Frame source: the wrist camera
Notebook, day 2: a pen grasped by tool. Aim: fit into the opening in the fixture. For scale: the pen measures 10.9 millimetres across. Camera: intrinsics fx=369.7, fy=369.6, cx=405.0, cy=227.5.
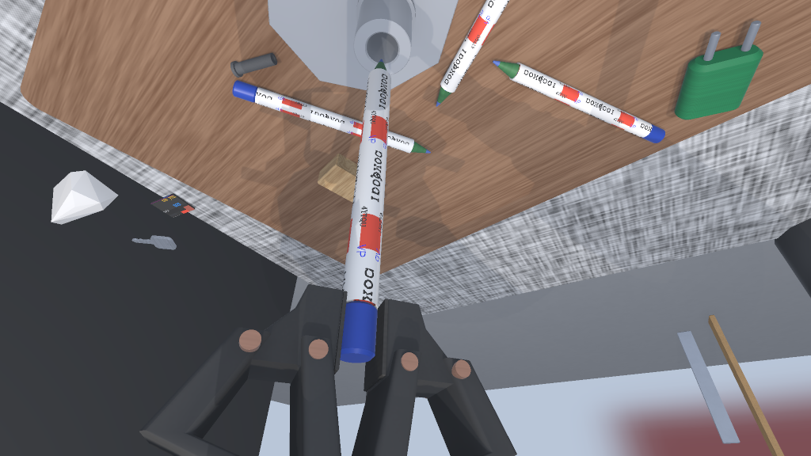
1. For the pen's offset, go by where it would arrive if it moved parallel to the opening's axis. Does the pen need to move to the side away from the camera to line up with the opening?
No
